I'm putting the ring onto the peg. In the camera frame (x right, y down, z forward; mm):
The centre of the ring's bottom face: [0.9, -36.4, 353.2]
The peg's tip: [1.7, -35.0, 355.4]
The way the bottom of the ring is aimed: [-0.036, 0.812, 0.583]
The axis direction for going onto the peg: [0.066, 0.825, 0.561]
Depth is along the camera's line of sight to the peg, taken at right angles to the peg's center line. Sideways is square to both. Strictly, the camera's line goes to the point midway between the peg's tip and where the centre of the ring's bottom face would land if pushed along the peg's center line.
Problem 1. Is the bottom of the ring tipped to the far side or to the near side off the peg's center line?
Far side
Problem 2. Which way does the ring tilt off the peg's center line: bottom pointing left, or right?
Left
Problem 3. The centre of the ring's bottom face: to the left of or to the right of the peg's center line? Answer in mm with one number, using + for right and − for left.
-0.7
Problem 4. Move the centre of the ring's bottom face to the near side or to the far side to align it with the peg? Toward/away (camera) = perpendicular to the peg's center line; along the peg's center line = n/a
Far side
